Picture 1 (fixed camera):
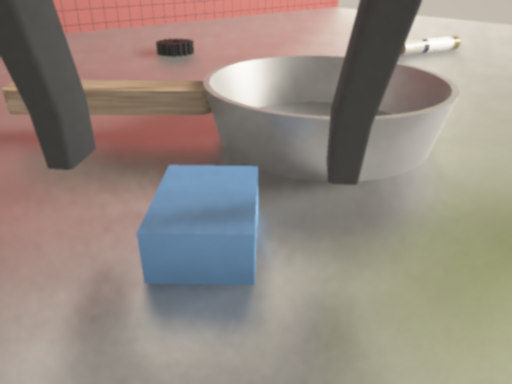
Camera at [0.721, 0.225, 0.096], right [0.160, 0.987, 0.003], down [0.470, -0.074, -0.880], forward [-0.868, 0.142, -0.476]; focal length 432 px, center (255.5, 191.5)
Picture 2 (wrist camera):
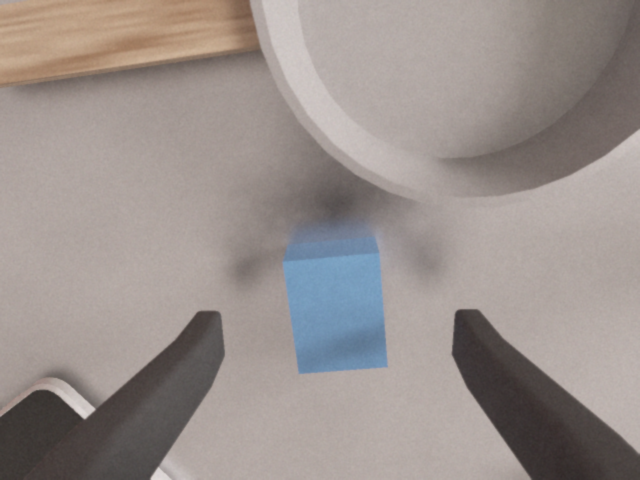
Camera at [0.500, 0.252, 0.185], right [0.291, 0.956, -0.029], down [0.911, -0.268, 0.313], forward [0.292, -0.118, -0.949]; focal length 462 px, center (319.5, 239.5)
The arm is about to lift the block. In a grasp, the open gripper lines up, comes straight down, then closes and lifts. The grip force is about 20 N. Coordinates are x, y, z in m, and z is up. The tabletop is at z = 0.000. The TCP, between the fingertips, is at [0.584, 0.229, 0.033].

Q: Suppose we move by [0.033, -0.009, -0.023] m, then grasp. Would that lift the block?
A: No

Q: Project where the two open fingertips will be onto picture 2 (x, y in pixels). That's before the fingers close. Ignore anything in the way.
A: [242, 376] and [435, 376]

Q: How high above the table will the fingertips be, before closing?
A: 0.010 m

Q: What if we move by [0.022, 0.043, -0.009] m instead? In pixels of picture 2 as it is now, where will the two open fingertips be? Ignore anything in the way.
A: [350, 343] and [570, 343]
